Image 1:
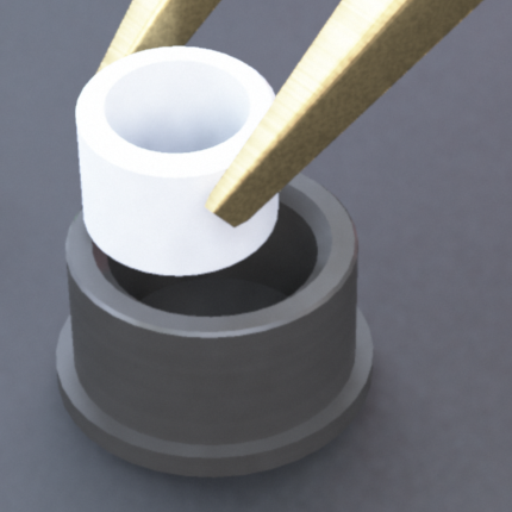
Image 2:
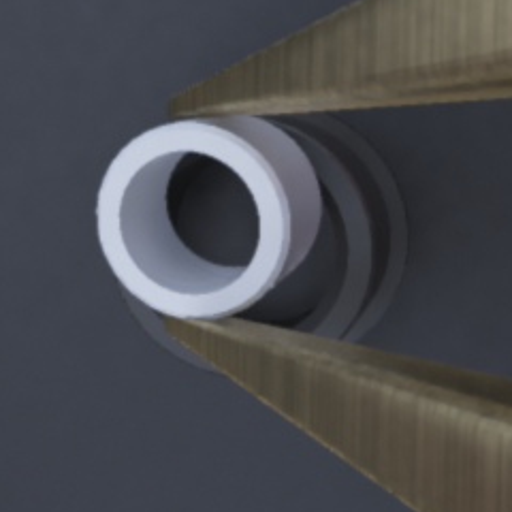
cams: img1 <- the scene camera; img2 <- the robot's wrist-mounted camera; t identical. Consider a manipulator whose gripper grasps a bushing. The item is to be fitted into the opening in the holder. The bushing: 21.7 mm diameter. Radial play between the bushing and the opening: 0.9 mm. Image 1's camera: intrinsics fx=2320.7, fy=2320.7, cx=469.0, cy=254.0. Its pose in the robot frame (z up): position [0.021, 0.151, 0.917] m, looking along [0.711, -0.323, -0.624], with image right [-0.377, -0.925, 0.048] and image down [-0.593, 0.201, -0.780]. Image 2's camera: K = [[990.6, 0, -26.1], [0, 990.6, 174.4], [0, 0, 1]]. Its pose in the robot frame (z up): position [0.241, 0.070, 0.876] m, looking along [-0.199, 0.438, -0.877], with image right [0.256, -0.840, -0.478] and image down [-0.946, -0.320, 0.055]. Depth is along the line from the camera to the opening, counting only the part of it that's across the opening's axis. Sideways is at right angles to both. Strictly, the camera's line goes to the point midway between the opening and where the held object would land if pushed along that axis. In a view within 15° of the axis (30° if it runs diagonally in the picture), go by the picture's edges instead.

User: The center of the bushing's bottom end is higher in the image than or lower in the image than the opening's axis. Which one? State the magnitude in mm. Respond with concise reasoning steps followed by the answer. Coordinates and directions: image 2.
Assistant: Leading end at (228, 202), opening at (233, 248)
Gap along the axis ≈ 1.1 mm
Pushed straight in, it lands at (230, 202)
Its miss has a component of 43.7 px toward the top of the picture
Scale that way ≈ 8.27 px/mm
Offset = 43.7 / 8.27 = 5.3 mm
Answer: 5.3 mm higher
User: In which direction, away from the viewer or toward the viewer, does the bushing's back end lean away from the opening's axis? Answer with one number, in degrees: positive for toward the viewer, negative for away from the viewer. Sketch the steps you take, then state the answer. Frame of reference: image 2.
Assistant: Leading end at (228, 202)
10 mm back along its center line: (201, 215)
If it were straight, that would be at (205, 209)
The difference has a component of 6.1 px away from the viewer
At about 8.7 px/mm, that's 6.1 / 8.7 = 0.7 mm
Its back end leans asin(0.7 / 10) = 4° that way, so its leading end points toward the viewer
Answer: -4
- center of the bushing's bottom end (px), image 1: (181, 208)
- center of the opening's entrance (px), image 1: (212, 239)
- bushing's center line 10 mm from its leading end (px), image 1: (178, 141)
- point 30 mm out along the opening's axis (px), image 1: (206, 12)
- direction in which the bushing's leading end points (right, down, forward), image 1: [-0.06, 0.72, 0.69]
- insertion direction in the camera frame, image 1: [-0.05, 0.78, 0.62]
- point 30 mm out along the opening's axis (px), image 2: (155, 285)
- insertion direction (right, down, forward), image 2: [0.48, -0.06, 0.88]
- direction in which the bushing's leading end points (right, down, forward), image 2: [0.52, -0.12, 0.85]
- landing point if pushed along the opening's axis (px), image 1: (181, 215)
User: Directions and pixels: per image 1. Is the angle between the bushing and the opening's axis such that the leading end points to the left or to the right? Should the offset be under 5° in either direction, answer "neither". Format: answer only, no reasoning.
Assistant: neither
